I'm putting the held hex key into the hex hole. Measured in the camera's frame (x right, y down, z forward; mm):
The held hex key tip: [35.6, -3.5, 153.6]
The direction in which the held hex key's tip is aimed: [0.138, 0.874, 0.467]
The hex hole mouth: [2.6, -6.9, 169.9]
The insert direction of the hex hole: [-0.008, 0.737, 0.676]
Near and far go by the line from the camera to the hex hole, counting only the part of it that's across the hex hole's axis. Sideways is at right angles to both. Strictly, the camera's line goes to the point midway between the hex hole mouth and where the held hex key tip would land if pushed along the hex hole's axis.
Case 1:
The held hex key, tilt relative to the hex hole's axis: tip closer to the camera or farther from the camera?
closer
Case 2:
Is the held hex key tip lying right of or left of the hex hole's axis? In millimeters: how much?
right, 34.8 mm
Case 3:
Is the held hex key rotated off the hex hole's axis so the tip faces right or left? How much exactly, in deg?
right, 11 degrees
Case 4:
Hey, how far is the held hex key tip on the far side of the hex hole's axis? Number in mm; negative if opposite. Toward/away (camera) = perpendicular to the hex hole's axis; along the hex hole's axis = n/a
-8.8
